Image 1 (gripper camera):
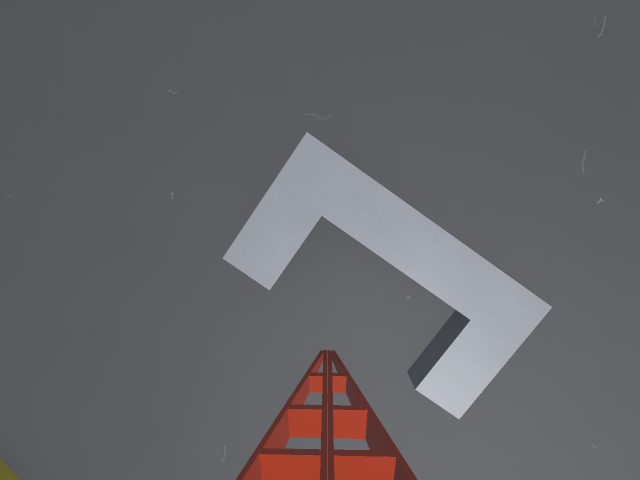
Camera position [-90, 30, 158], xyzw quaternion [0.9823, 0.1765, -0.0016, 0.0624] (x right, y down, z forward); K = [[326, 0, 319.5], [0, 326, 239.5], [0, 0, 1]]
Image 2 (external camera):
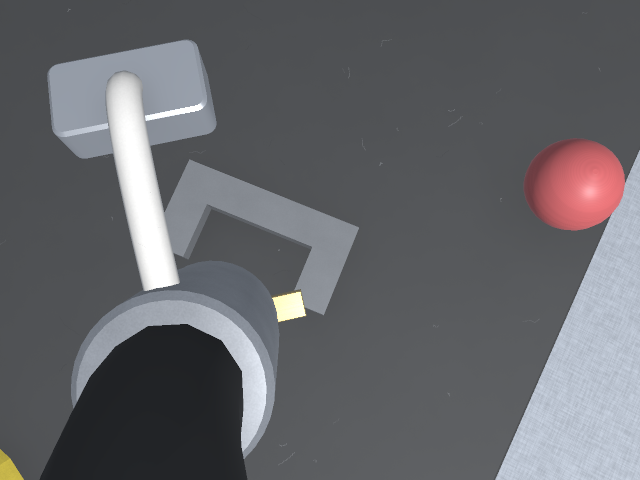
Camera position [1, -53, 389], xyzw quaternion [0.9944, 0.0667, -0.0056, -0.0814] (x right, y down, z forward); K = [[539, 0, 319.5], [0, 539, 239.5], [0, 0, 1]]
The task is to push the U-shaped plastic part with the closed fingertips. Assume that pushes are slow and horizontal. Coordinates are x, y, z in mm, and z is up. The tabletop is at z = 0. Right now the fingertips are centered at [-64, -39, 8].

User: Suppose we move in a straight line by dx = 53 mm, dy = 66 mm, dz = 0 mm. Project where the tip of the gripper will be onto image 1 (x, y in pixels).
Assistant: [485, 265]

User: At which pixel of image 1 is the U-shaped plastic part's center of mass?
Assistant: [393, 265]

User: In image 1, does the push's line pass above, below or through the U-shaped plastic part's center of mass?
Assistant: Below it

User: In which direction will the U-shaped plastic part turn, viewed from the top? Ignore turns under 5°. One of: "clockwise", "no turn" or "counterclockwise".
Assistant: counterclockwise
